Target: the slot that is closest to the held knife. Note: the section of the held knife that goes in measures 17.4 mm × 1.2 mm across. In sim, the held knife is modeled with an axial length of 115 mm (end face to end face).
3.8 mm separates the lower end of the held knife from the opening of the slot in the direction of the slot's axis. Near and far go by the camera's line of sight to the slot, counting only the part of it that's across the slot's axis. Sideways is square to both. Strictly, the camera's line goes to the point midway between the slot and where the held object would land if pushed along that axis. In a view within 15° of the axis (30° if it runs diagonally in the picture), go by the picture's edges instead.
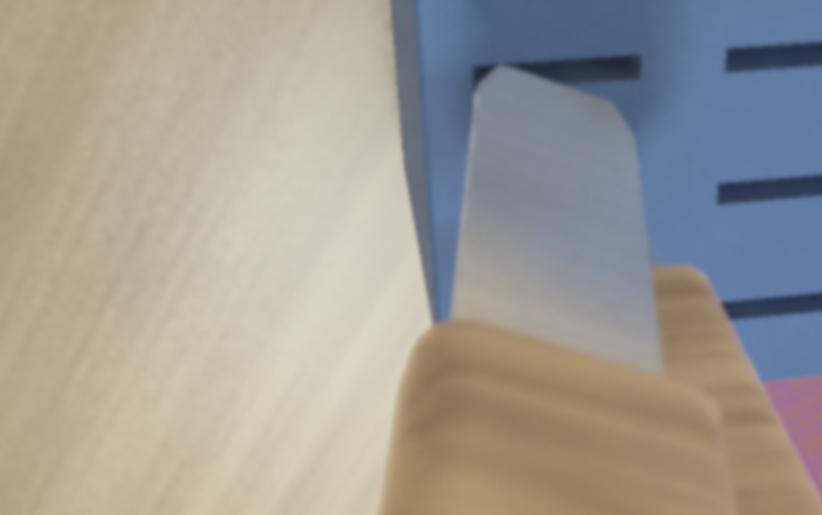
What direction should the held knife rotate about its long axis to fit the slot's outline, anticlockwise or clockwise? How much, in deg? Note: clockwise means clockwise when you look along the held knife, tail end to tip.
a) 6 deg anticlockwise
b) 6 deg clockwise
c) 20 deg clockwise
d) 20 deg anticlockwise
d

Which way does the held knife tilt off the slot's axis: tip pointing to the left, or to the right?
Right

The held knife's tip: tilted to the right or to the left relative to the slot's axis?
Right

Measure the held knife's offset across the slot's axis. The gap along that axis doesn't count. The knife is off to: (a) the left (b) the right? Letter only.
a
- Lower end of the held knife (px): (555, 86)
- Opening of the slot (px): (557, 72)
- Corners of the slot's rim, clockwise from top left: (472, 65), (641, 53), (640, 79), (473, 91)
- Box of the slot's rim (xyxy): [472, 53, 641, 91]
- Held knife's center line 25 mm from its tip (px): (556, 188)
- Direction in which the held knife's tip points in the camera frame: [-0.01, -0.58, 0.81]
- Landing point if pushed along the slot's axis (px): (549, 73)
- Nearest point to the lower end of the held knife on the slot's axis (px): (563, 85)
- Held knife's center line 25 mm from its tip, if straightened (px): (598, 185)
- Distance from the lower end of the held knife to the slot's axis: 1 mm
